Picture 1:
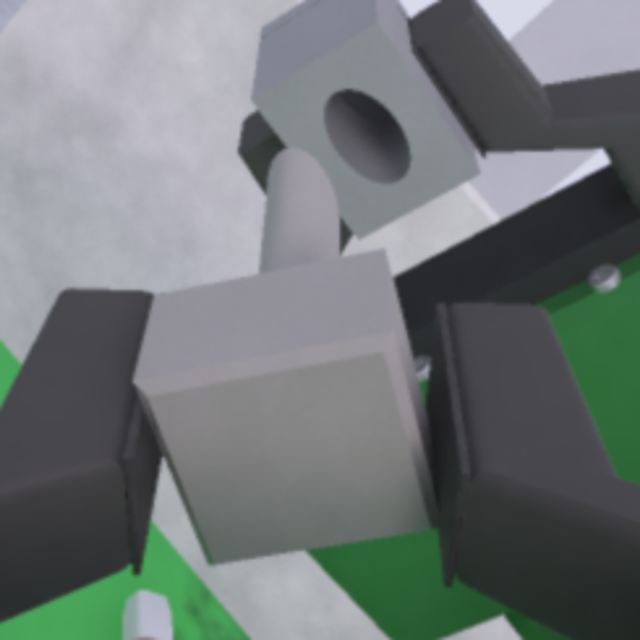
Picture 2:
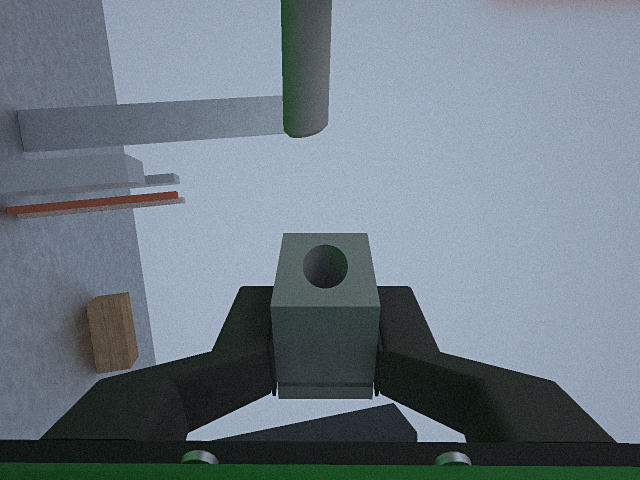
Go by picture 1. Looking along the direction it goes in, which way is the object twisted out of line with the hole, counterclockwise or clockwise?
It's twisted 20° clockwise out of line.
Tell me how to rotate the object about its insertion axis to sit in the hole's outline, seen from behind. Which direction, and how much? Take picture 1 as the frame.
Counterclockwise, 20 degrees
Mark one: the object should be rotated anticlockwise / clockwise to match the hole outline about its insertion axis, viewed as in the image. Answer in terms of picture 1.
anticlockwise
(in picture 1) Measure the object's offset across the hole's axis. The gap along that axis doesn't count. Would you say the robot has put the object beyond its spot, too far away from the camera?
No
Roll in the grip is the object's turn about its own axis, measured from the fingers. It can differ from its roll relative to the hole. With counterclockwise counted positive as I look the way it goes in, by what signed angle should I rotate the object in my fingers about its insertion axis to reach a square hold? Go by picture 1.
-16°
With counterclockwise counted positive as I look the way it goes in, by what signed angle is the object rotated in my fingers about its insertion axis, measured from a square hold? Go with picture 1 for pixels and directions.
16°
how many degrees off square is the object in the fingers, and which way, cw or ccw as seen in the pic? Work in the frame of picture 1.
16° ccw
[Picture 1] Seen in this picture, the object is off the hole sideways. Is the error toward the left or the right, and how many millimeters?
Toward the left, 8.5 mm
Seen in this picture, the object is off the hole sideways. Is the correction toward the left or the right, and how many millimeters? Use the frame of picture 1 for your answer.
Toward the right, 8.5 mm
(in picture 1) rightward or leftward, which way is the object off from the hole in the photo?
leftward
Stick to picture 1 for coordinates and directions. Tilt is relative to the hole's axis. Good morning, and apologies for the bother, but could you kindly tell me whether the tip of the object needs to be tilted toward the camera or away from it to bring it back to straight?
Toward
